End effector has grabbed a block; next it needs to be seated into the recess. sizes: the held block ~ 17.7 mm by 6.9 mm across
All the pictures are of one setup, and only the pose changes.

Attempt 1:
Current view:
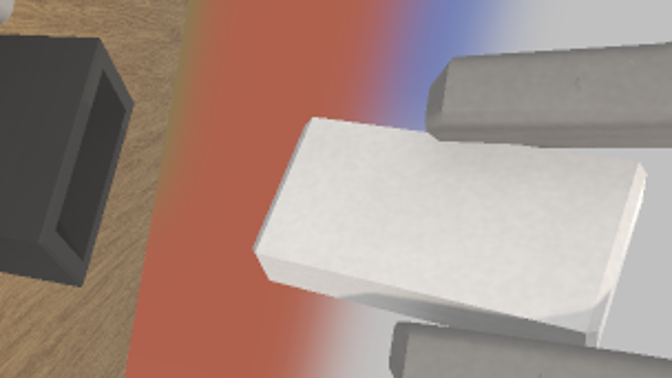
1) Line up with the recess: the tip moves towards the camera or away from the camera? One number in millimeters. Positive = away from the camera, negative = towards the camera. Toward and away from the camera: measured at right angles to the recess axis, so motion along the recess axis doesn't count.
-1.9

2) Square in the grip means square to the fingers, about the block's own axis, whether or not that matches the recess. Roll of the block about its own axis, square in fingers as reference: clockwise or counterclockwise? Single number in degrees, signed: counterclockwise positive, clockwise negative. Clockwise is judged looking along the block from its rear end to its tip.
-18

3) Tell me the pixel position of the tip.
(284, 197)

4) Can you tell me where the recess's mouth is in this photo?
(92, 166)

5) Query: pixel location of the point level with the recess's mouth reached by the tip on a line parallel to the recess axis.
(97, 174)

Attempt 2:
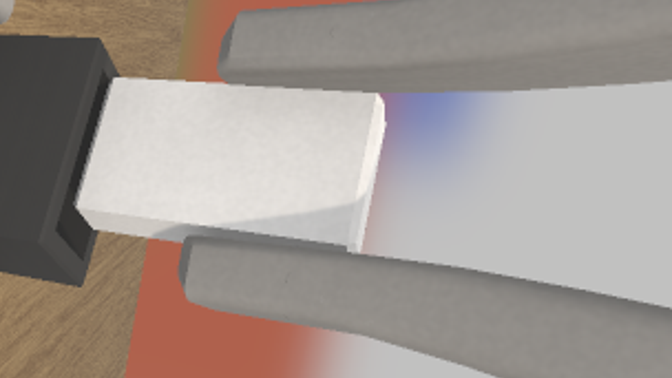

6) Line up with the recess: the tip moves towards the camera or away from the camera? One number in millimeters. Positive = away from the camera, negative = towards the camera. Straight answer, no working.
-0.7

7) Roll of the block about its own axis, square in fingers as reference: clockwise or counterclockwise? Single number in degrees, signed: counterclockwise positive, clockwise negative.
-11

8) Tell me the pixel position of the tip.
(98, 153)

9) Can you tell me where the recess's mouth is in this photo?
(92, 166)

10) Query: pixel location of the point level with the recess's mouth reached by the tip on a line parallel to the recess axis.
(96, 152)

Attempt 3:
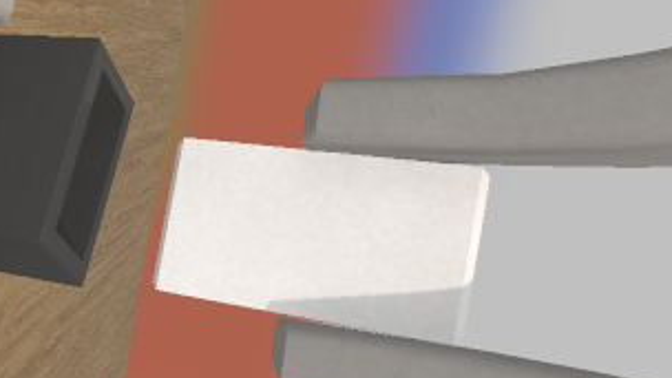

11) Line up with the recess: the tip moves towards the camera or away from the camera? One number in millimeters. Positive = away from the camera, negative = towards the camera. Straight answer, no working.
0.4

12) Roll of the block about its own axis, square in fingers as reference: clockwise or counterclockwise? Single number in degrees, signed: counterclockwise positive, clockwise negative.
-1

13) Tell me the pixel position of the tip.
(171, 216)

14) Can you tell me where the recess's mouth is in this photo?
(92, 166)

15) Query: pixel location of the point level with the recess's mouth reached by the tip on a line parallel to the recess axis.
(86, 204)

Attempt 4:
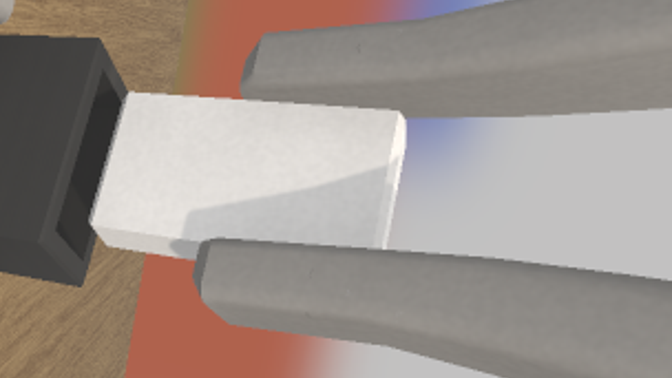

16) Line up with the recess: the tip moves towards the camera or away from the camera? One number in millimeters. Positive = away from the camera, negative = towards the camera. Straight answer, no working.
0.0

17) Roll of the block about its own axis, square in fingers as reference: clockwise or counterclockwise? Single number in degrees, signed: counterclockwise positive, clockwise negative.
0

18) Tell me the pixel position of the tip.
(112, 168)

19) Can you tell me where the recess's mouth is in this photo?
(92, 166)

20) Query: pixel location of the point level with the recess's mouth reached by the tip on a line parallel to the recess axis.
(92, 166)

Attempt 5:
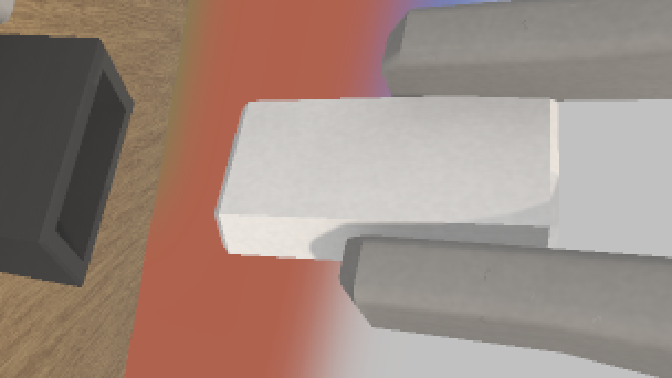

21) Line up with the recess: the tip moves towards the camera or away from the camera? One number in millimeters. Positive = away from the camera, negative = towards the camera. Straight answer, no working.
-1.6

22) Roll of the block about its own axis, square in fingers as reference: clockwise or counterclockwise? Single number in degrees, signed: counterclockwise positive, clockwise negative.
-18

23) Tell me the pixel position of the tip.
(232, 175)

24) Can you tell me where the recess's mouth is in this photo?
(92, 166)

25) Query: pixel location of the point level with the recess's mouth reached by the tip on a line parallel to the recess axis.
(98, 160)

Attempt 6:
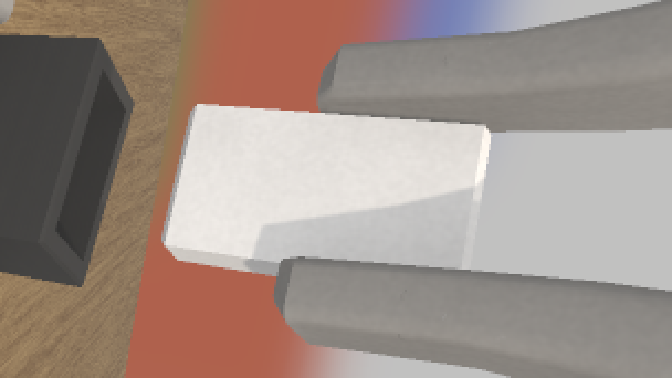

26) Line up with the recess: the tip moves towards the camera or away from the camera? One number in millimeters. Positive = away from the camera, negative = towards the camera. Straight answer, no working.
-2.8

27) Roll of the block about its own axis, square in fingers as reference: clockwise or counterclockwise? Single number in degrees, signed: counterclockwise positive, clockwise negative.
5

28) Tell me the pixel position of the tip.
(181, 182)

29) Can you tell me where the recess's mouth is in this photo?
(92, 166)

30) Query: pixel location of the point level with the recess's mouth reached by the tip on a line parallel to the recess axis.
(100, 172)

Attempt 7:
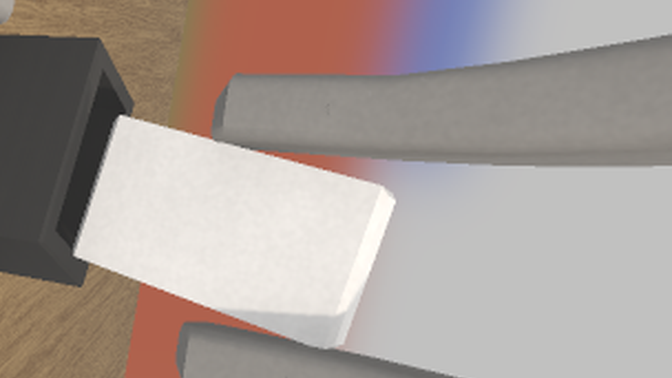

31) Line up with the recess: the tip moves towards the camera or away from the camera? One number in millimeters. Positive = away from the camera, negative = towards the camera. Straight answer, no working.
0.2

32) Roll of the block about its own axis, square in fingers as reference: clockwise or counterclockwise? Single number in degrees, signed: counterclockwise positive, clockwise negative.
0

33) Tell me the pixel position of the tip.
(102, 187)

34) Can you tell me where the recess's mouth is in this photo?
(92, 166)

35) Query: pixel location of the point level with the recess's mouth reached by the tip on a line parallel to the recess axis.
(89, 185)
